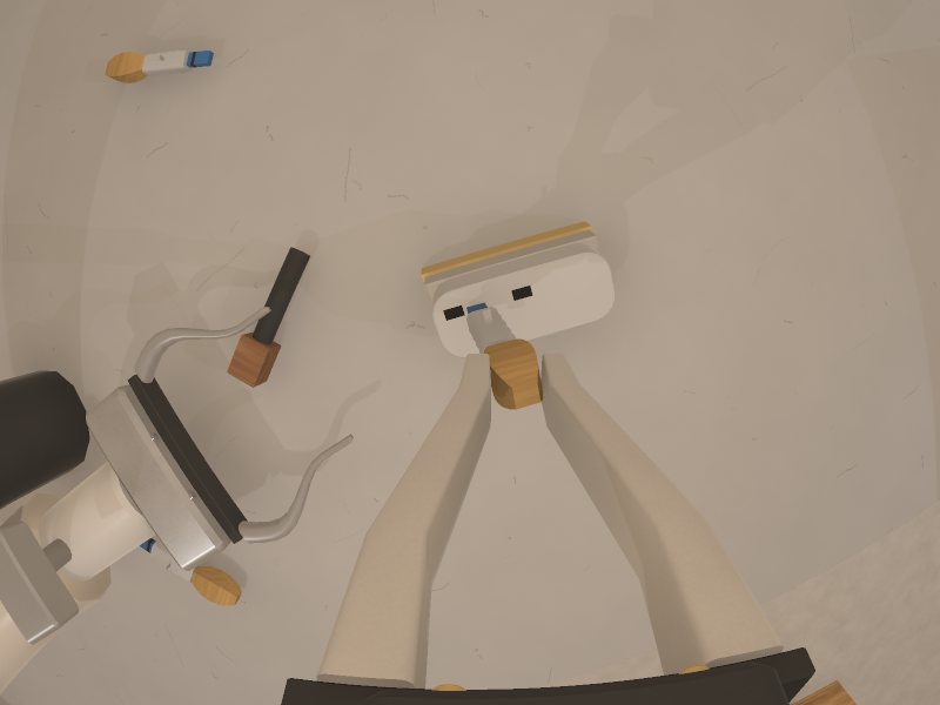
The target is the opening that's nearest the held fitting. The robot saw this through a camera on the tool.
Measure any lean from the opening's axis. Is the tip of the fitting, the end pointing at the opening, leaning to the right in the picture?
No

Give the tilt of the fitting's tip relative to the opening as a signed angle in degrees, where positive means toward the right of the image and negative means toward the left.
-7°

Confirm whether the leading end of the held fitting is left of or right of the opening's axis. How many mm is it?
Right, 9.8 mm

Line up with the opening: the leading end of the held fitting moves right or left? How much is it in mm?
Left, 9.8 mm

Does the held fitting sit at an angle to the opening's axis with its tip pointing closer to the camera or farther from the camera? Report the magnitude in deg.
Farther, 1 degree

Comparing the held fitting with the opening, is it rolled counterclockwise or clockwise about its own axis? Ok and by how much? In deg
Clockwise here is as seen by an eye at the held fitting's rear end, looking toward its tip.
Clockwise, 4 degrees

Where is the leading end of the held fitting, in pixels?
[476, 309]

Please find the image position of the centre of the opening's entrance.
[454, 312]

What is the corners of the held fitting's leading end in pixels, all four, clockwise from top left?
[466, 307], [484, 302], [486, 311], [468, 316]

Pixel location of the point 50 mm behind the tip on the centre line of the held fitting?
[504, 357]

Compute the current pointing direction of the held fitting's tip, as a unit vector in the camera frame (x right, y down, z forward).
[-0.18, -0.41, 0.90]

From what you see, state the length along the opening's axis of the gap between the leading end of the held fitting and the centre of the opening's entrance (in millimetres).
1.7 mm

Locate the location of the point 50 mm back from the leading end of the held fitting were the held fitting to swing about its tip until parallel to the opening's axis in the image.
[487, 362]

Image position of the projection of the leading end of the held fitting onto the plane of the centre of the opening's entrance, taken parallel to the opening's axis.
[476, 308]
